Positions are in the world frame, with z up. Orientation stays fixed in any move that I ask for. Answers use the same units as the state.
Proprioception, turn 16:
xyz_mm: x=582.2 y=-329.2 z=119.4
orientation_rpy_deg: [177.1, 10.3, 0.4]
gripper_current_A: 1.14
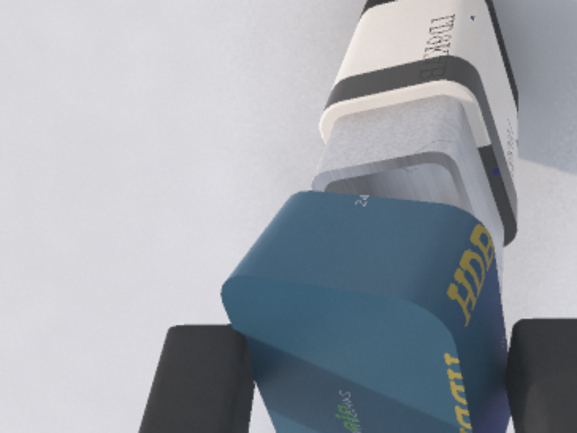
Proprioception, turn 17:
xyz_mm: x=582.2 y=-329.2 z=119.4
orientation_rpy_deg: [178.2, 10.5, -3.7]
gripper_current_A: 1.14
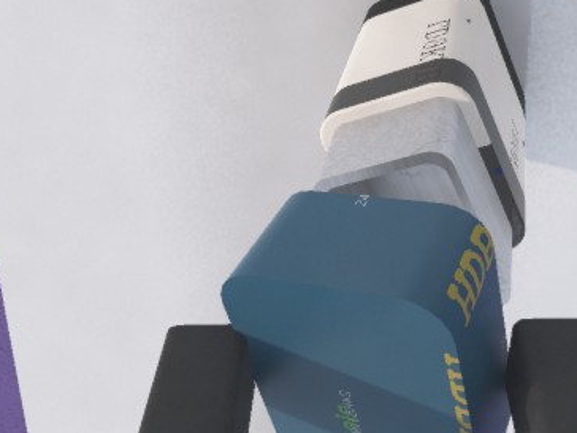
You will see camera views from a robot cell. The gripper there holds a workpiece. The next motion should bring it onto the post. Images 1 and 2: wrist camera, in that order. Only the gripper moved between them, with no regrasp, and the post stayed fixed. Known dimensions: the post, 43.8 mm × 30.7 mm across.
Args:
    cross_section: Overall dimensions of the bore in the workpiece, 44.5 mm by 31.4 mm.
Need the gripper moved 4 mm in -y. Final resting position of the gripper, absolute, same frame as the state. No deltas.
x=582.2 y=-333.2 z=119.4

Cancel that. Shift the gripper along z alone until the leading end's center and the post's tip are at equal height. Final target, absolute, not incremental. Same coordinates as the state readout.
x=582.2 y=-329.2 z=90.9

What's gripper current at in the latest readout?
1.14 A
